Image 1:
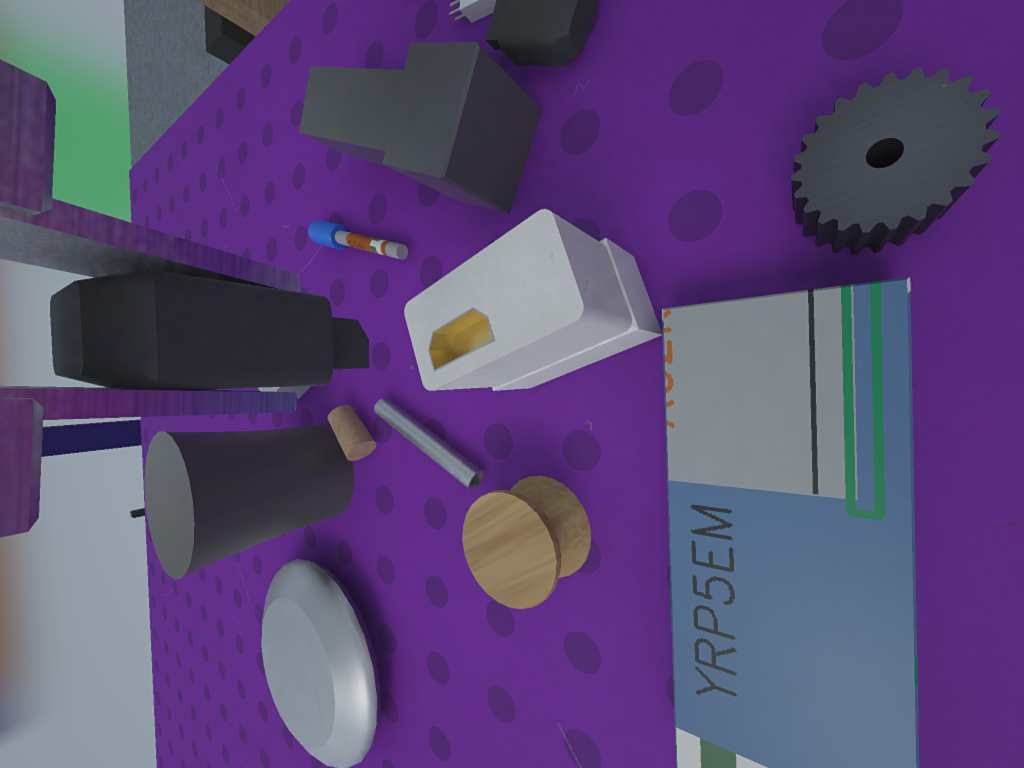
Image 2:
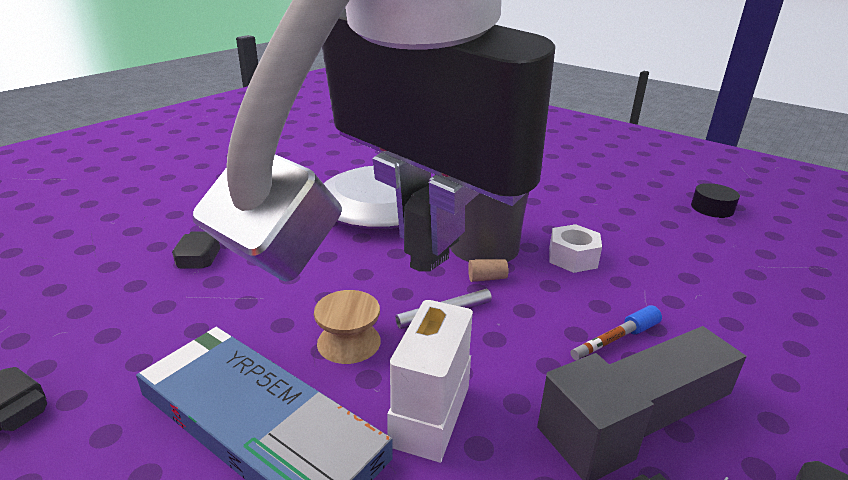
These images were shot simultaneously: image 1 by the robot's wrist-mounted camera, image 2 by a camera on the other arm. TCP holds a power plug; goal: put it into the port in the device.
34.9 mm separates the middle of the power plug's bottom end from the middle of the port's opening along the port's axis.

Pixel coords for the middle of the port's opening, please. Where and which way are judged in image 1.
(457, 338)

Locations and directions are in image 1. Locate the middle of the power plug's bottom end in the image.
(336, 345)

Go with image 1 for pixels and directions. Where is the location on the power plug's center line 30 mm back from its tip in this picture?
(155, 336)

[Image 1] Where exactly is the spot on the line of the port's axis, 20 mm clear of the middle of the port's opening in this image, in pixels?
(400, 333)

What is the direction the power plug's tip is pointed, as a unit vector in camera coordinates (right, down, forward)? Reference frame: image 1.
[0.58, -0.04, 0.81]

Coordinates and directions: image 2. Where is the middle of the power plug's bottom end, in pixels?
(431, 261)

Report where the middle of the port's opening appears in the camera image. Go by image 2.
(432, 321)

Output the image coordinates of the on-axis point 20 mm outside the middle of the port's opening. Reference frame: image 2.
(433, 290)

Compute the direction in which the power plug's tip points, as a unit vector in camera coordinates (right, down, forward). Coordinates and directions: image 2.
[-0.02, 0.86, 0.51]

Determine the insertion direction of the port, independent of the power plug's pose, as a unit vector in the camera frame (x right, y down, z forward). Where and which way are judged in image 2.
[-0.02, 0.86, 0.51]

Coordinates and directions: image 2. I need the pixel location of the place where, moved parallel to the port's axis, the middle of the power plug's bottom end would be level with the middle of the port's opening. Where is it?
(430, 316)

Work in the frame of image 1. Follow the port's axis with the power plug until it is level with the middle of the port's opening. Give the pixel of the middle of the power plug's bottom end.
(450, 351)

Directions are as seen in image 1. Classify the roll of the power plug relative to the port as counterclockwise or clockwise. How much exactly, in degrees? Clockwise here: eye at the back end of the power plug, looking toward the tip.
Clockwise, 20°

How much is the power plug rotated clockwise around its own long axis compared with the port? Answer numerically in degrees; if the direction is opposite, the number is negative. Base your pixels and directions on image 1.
20

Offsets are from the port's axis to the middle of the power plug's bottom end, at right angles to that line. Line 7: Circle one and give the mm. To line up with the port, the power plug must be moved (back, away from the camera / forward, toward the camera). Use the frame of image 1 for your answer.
Forward, toward the camera, 2.2 mm

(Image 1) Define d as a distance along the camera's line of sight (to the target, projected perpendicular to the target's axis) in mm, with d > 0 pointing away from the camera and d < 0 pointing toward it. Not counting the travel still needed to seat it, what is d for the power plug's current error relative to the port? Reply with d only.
2.2
